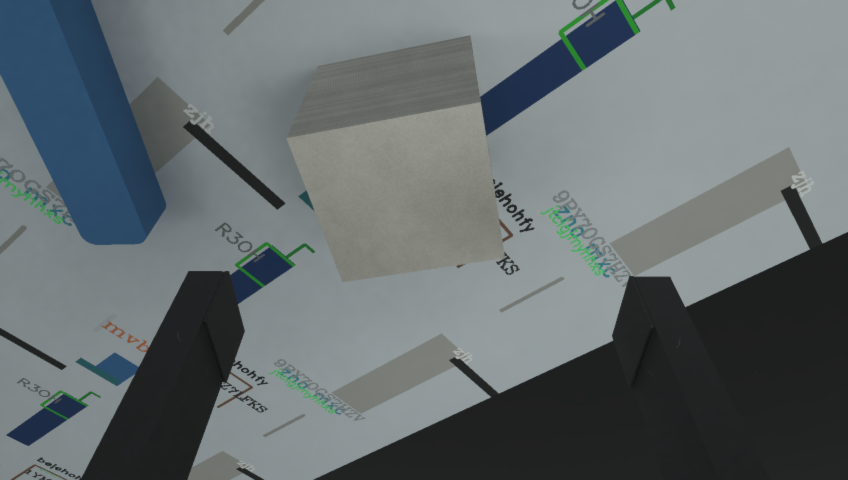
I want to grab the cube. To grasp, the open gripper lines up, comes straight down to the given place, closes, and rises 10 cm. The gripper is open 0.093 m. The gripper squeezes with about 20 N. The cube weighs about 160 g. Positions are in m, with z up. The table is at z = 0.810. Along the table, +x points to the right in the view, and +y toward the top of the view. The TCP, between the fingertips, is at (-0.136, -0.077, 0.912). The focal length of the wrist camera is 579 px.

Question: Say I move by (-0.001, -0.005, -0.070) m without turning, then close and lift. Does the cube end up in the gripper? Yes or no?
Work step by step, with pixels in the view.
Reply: Open fingertips: (293, 173) and (563, 176)
Their height above the table: 0.033 m
Way in: clear.
The fingers overlap it by 0.023 m from their tips.
Width at the pads: 0.059 m
Once gripped, the pads press on it about 10° from head-on.
Weight: about 160 g
Center of mass: (407, 157), 0.004 m horizontally from the middle of where it's gripped
The pads can hold that.
Answer: Yes
